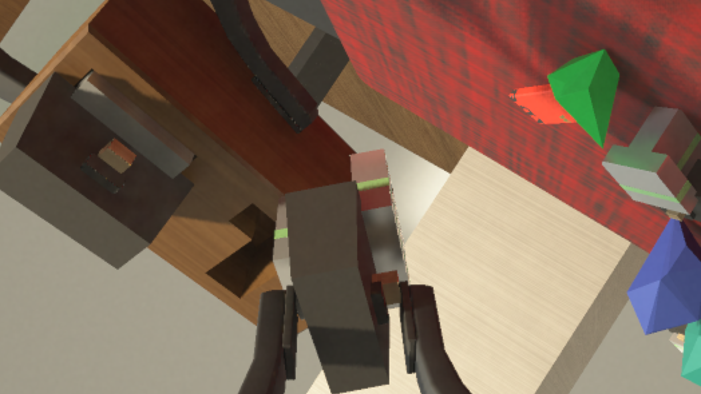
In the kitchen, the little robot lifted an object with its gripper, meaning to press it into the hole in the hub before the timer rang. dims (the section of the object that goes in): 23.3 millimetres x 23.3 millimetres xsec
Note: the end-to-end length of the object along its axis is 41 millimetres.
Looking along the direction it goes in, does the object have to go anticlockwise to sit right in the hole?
Yes

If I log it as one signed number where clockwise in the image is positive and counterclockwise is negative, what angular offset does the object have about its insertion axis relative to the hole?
30°

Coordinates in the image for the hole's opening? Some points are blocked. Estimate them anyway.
(257, 262)

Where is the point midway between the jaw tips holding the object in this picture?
(348, 299)

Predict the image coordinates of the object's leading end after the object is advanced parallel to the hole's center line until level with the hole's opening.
(340, 198)

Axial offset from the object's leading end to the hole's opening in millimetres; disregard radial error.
2 mm

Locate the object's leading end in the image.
(339, 205)

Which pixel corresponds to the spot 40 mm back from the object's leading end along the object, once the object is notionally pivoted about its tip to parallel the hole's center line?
(314, 347)

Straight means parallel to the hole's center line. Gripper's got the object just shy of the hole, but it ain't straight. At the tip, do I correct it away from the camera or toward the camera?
Toward

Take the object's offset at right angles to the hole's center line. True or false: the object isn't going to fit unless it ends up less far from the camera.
False
